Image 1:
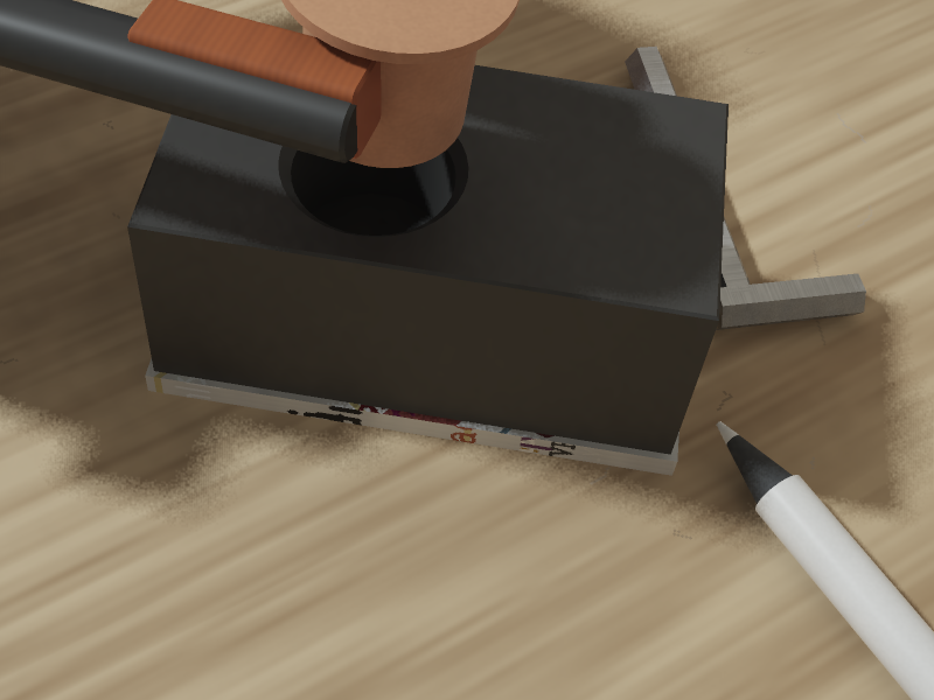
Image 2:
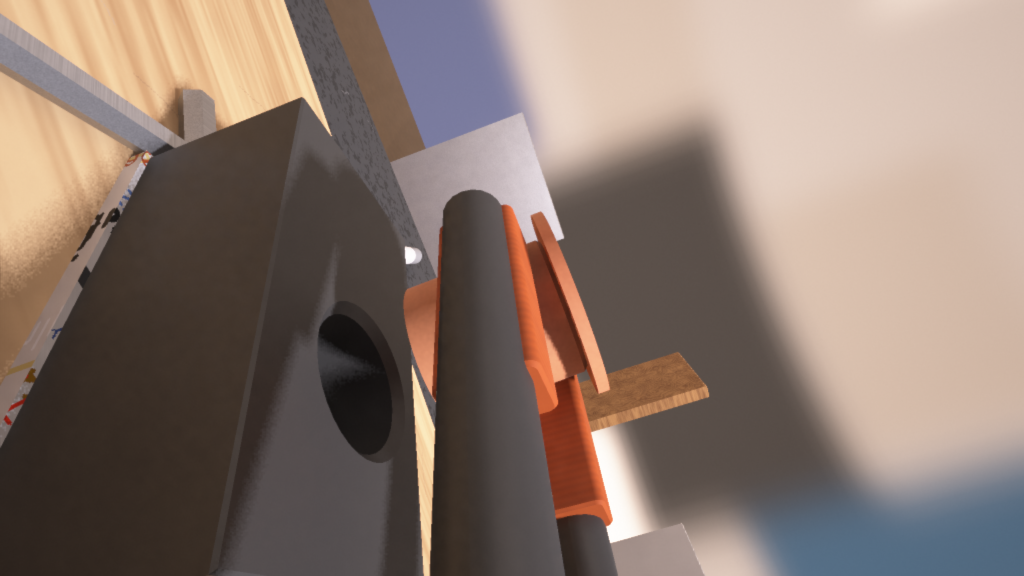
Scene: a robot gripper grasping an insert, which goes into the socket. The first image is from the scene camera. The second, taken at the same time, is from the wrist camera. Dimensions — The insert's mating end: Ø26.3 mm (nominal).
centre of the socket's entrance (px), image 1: [373, 164]
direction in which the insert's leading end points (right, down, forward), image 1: [-0.13, 0.56, 0.82]
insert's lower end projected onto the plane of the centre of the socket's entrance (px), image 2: [367, 374]
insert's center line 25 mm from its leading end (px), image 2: [556, 306]
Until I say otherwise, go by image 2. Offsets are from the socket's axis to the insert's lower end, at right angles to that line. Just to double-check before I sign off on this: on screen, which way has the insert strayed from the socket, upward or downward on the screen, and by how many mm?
Upward, 1 mm
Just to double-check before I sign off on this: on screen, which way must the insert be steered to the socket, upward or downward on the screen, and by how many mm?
Downward, 1 mm
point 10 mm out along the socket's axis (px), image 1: [375, 121]
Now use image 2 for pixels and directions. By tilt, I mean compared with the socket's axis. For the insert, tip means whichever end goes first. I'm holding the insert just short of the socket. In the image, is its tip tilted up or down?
Down
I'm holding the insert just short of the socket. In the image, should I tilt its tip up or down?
Up
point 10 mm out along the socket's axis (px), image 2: [414, 363]
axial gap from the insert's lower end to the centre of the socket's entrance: 14 mm
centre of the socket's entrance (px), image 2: [367, 378]
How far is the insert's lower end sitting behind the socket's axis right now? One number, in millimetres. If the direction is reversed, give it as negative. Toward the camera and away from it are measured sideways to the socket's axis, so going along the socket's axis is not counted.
1
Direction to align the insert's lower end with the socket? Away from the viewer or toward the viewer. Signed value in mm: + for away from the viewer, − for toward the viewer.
-1
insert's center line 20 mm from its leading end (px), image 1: [393, 9]
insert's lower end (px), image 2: [434, 352]
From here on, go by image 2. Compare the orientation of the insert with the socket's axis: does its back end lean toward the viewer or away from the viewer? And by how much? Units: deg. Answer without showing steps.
away, 3 degrees
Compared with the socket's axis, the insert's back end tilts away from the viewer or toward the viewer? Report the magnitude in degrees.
away, 3 degrees
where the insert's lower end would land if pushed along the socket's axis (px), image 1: [380, 167]
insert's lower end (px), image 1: [382, 105]
